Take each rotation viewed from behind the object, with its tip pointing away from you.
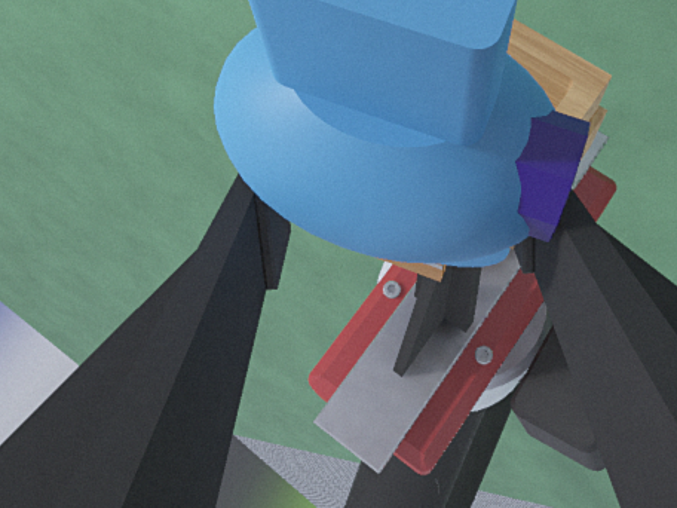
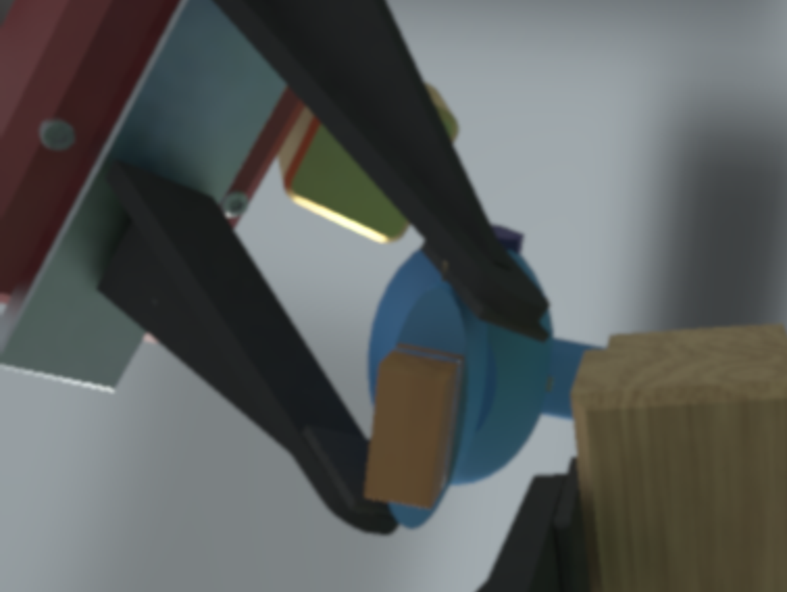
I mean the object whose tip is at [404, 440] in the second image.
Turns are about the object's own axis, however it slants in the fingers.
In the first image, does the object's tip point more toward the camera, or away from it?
away
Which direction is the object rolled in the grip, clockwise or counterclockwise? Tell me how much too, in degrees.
25° clockwise
